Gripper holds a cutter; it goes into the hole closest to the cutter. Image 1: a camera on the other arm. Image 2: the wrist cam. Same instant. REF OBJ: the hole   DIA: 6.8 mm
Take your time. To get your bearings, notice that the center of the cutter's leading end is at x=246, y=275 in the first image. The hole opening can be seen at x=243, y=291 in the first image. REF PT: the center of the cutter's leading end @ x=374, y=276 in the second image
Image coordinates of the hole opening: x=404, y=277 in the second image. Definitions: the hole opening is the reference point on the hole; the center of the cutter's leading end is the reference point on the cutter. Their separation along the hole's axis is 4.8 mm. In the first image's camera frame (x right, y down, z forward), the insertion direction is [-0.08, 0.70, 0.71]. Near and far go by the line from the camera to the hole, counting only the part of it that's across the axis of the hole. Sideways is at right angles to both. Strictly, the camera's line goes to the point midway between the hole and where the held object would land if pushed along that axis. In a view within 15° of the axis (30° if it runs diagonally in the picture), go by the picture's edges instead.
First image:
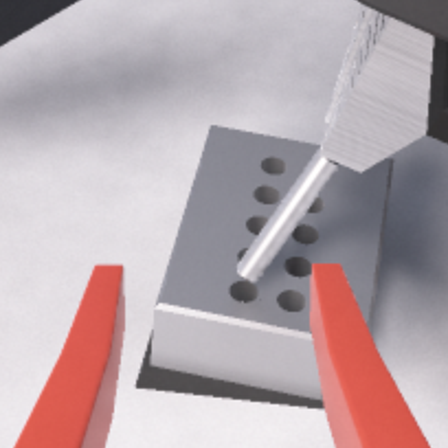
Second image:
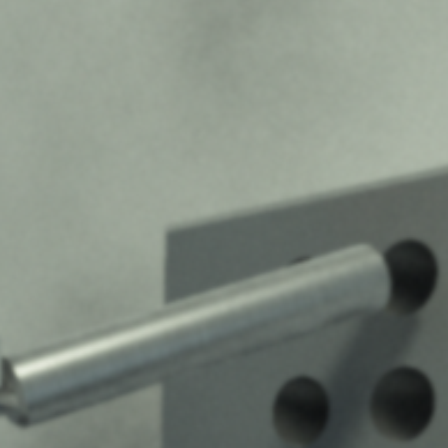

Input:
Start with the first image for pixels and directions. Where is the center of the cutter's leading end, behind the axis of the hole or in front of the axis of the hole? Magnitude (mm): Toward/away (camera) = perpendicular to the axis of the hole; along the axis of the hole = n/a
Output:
behind, 0.6 mm
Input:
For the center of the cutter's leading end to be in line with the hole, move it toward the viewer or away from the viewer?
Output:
toward
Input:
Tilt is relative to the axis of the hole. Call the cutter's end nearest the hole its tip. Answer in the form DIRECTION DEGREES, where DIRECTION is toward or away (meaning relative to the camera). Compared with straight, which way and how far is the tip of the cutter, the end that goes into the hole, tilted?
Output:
toward 21
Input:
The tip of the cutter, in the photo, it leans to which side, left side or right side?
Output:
left
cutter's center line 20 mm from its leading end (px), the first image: x=293, y=206
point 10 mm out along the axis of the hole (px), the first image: x=248, y=261
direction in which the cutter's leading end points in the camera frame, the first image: [-0.51, 0.76, 0.39]
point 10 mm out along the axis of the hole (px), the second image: x=338, y=258
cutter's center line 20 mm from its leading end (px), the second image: x=170, y=341
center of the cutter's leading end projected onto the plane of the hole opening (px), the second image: x=405, y=284
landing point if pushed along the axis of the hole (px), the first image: x=243, y=289
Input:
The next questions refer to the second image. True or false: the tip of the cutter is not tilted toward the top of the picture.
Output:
False
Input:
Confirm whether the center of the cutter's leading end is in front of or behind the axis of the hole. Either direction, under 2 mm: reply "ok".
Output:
ok
